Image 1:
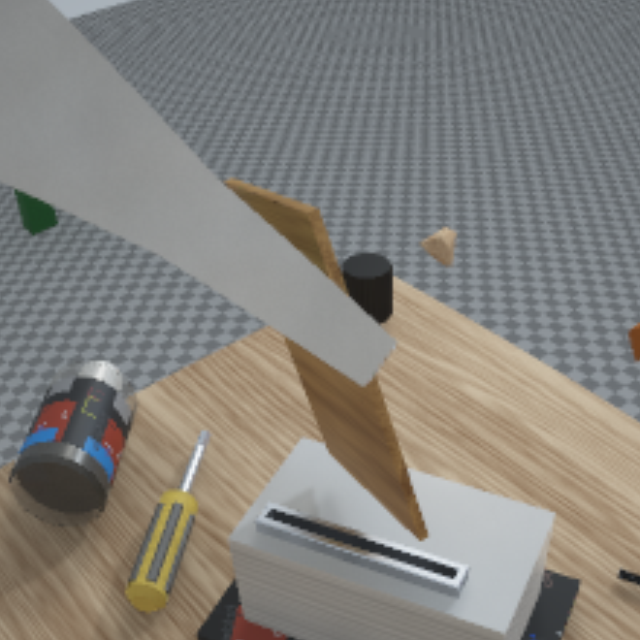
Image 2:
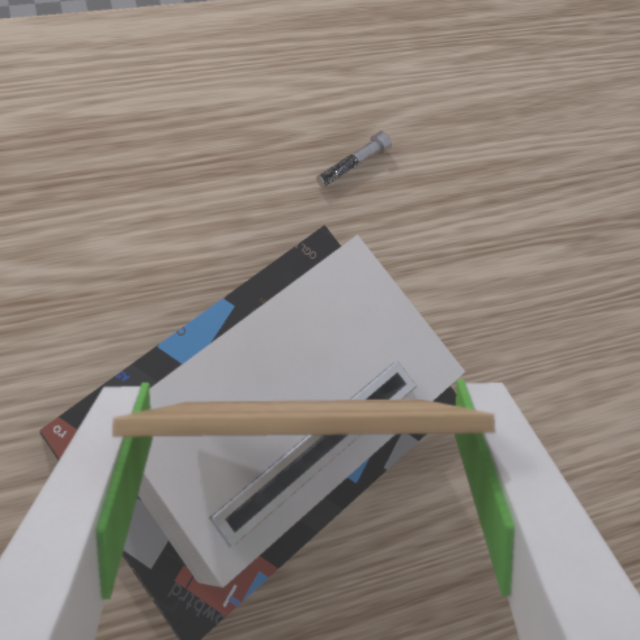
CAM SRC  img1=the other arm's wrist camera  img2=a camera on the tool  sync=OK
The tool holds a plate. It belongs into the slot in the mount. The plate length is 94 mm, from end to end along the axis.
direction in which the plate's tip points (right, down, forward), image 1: [0.29, 0.74, 0.61]
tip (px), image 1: (374, 492)
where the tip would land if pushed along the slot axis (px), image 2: (293, 411)
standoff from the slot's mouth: 10 mm
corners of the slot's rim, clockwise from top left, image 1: (271, 508), (459, 569), (454, 579), (264, 517)
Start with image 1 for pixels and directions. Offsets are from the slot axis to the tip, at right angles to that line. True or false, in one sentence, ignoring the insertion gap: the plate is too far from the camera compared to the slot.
True, it is too far from the camera.
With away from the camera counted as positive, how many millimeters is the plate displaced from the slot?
11 mm
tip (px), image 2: (303, 406)
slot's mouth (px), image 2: (320, 448)
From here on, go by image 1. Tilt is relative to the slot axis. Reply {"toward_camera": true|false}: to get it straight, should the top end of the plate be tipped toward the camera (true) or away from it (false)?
{"toward_camera": true}
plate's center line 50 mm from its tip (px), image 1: (321, 345)
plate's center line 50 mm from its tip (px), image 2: (303, 414)
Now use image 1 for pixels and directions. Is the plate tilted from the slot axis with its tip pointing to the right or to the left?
right
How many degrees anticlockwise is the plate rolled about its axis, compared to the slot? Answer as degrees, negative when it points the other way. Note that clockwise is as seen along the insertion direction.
-37
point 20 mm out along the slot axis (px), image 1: (357, 494)
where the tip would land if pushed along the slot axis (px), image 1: (375, 515)
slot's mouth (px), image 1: (359, 542)
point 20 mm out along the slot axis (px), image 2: (342, 439)
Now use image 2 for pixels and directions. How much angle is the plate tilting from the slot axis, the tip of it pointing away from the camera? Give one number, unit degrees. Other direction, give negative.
17
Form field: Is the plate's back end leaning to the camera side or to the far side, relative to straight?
The back end leans 17° to the camera side.
